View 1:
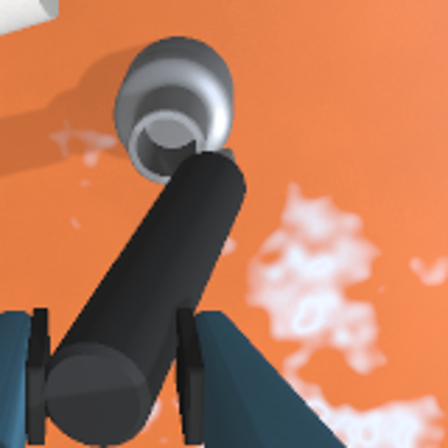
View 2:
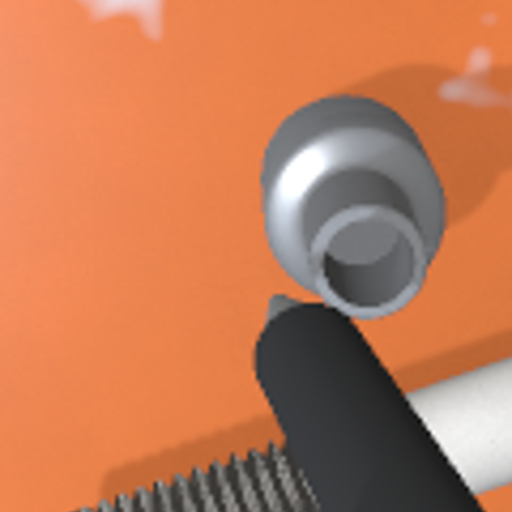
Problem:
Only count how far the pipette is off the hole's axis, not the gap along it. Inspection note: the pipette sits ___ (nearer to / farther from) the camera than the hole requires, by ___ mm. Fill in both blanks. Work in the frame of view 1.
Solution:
Nearer to, 3.2 mm

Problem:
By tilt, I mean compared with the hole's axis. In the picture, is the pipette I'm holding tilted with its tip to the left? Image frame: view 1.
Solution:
No

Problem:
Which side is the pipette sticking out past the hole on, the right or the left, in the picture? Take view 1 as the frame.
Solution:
right

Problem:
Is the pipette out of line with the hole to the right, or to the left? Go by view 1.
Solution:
right
